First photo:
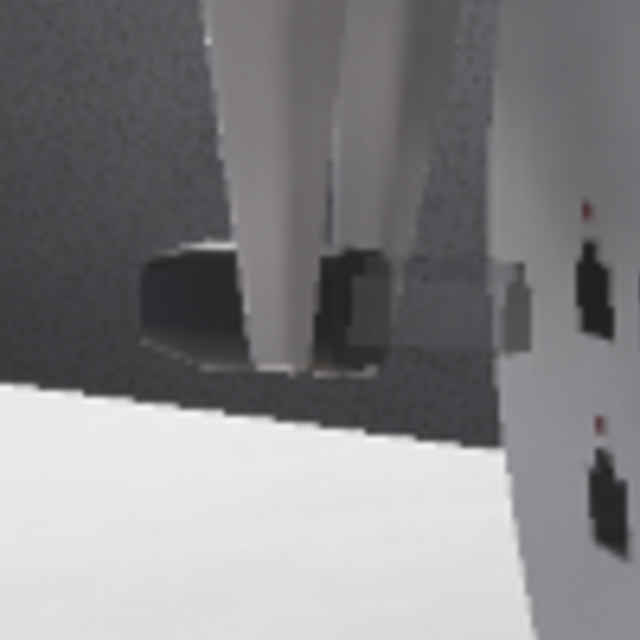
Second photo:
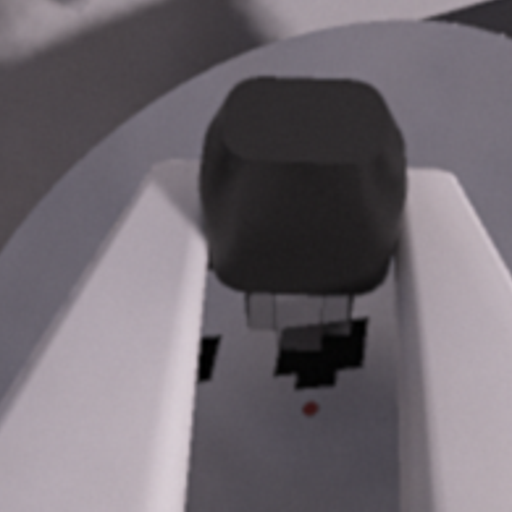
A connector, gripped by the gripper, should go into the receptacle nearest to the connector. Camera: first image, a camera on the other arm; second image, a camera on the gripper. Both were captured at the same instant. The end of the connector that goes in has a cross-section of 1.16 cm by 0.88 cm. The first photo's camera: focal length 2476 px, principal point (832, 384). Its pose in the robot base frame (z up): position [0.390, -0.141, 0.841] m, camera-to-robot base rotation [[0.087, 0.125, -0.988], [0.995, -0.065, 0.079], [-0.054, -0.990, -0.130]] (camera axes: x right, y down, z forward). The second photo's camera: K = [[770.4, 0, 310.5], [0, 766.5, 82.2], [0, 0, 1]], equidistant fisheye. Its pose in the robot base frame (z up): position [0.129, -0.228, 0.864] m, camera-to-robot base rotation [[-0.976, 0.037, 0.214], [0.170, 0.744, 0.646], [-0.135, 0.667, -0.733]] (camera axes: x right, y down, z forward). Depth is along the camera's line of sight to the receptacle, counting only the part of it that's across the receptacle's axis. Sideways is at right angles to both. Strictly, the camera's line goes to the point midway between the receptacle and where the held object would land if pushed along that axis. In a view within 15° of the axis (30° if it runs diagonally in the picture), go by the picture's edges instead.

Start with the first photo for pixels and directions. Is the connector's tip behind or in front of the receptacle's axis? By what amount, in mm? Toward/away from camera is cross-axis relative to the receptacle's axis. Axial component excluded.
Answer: Behind, 1 mm

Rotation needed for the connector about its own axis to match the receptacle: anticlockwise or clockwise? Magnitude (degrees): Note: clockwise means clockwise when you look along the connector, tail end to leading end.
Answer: Clockwise, 5°

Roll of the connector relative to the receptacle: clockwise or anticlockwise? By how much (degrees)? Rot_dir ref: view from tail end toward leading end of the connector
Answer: Anticlockwise, 5°

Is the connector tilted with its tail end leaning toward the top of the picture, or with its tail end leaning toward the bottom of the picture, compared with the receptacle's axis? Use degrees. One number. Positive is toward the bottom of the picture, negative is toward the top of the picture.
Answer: -8

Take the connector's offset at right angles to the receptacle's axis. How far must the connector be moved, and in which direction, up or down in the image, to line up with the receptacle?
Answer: 1 mm up

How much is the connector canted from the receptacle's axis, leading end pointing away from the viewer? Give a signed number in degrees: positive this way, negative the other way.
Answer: -28

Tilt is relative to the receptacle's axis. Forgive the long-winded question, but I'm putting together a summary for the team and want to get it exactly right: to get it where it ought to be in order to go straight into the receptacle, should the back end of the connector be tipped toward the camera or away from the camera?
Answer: Toward
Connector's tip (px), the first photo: (517, 319)
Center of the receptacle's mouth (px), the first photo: (594, 300)
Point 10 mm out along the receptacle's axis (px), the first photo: (494, 309)
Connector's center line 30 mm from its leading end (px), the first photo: (218, 303)
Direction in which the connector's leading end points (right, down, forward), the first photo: [0.99, 0.05, -0.12]
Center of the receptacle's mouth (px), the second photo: (320, 347)
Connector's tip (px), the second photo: (299, 307)
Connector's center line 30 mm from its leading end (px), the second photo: (304, 157)
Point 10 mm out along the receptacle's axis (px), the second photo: (282, 306)
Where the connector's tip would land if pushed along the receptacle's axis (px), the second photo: (326, 338)
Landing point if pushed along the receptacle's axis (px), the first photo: (593, 312)
